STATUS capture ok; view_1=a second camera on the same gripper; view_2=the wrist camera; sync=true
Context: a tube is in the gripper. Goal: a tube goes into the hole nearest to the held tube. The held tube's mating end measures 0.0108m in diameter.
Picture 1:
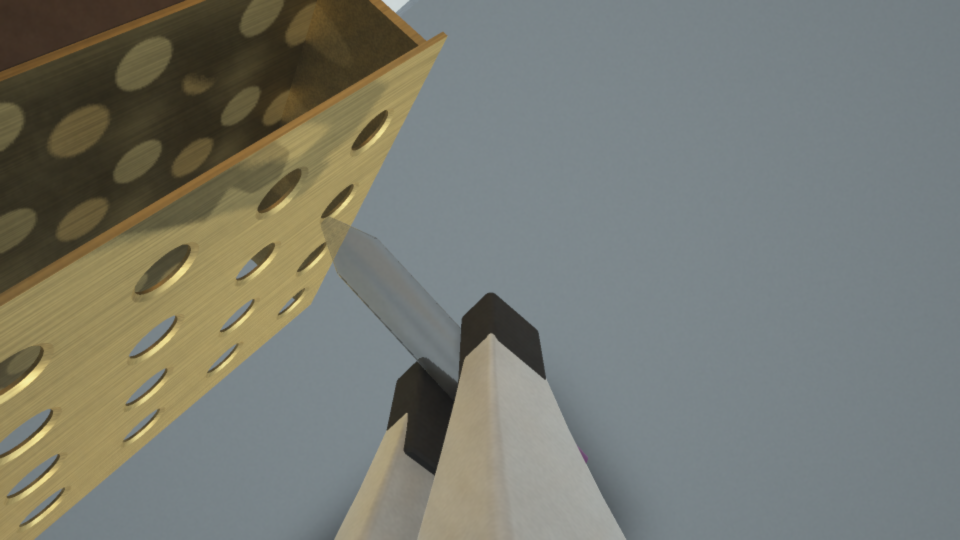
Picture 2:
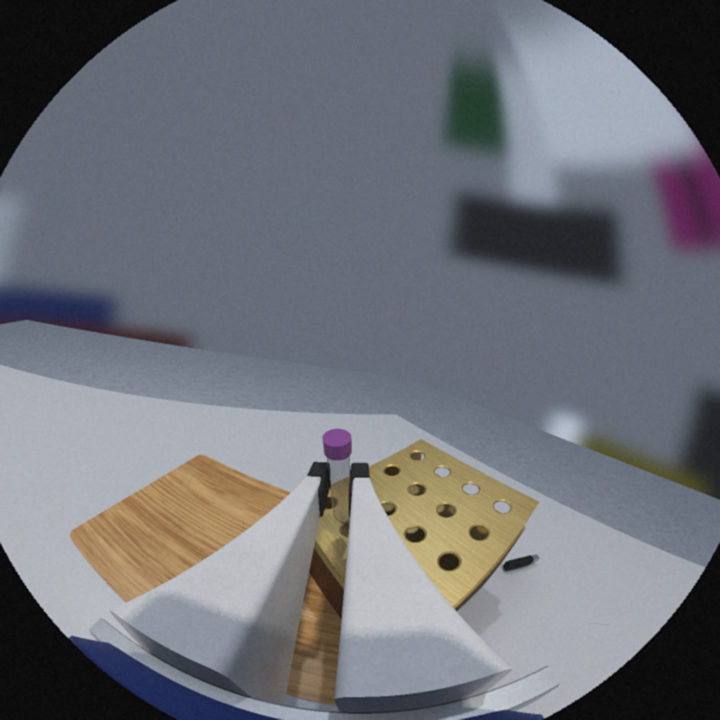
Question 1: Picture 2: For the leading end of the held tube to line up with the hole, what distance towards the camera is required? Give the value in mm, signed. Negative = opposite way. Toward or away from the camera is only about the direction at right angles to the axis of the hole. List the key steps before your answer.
Picture 2: tip at (343, 522), hole at (350, 528)
Picture 1: tip at (325, 221), hole at (282, 193)
Let g be the gap along the axis, d the offset away from picture 2's camera, and s the offset to the right in picture 2
s ≈ -3.6 mm
In picture 2 it looks 4.5 mm out along the axis: 0.57 g + 0.82 d + 0.01 s = 4.5
In picture 1 it looks 9.8 mm out along the axis: 0.95 g + 0.25 d + 0.16 s = 9.8
Solving: g = 11.6 mm, d = -2.5 mm
So: -2.5
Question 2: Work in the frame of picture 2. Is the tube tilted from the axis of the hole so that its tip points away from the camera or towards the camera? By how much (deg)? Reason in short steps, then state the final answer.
If it were straight, the tube would be seen about 37° from end-on
It's seen about 32° from end-on
Its back end leans 37 - 32 = 5° towards the camera, so its tip points away from the camera
So: 5 degrees away
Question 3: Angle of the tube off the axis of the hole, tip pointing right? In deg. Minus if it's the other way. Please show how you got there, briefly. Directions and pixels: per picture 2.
Tip at (343, 522)
50 mm back along its center line: (339, 468)
If it were straight, that would be at (333, 463)
The difference has a component of 4.8 px right
At about 2.04 px/mm, that's 4.8 / 2.04 = 2.4 mm
Its back end leans asin(2.4 / 50) = 3° that way, so its tip points left
So: -3
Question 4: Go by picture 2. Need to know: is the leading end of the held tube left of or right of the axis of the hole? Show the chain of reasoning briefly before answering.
Tip at (343, 522), hole at (350, 528)
Gap along the axis ≈ 11.5 mm
Pushed straight in, it lands at (345, 532)
Its miss has a component of 5.6 px left
Scale that way ≈ 1.55 px/mm
Offset = 5.6 / 1.55 = 3.6 mm
So: Left
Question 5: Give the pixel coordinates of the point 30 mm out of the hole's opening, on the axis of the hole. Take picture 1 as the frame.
(388, 290)
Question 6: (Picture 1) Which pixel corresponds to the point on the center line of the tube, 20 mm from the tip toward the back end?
(391, 293)
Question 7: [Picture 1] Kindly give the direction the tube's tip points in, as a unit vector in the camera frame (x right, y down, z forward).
[-0.68, -0.73, 0.08]
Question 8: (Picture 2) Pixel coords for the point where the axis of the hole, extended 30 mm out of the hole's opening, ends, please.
(345, 500)
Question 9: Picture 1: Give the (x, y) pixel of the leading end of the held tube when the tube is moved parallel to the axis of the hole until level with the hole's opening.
(284, 183)
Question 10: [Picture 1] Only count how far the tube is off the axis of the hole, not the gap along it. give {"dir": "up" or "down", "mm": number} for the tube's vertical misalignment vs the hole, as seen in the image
{"dir": "up", "mm": 1.8}
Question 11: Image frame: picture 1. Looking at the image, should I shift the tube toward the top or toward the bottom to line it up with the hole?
Shift it toward the bottom of the image.
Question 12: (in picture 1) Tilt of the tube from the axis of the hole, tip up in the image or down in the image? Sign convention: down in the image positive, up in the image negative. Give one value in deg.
-5
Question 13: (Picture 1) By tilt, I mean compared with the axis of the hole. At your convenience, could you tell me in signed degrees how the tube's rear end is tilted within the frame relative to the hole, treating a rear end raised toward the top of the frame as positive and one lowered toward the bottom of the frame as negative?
-5°
